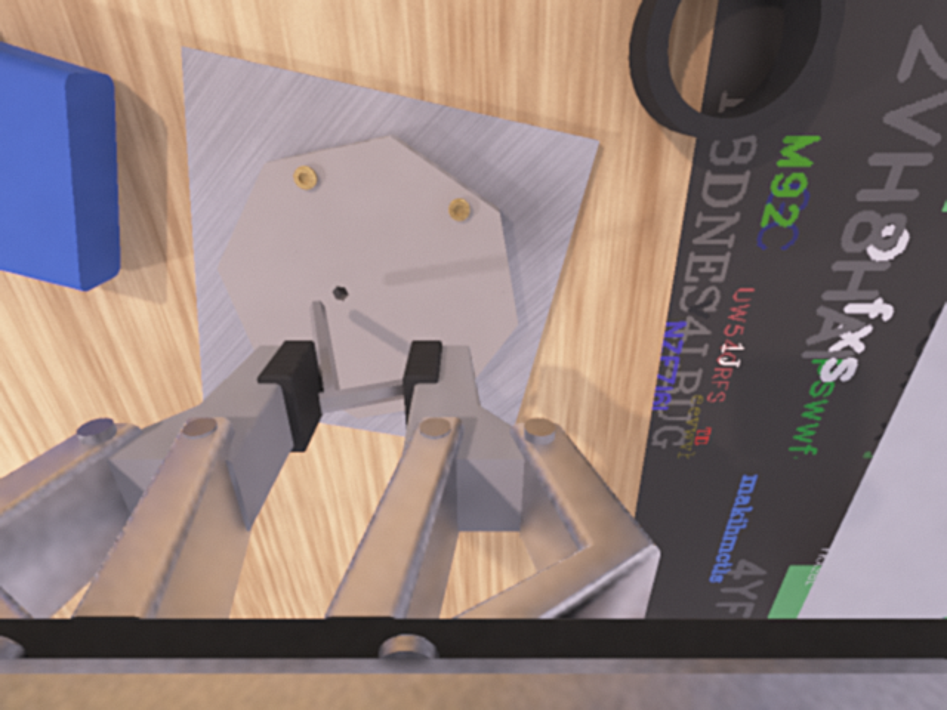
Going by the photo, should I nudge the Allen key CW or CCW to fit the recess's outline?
Nudge it 12° CW.
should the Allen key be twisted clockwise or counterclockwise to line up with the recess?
clockwise
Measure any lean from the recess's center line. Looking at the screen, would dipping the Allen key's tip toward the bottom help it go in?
Yes
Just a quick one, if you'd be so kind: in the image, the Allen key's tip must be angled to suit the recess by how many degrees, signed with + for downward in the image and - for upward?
+3°
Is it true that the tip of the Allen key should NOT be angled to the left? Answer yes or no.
yes
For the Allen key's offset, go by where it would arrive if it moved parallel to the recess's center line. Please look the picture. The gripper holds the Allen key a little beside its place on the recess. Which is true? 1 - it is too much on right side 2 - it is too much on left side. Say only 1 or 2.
2
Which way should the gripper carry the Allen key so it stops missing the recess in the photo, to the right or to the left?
It should carry it to the right.
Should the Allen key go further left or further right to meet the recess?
right
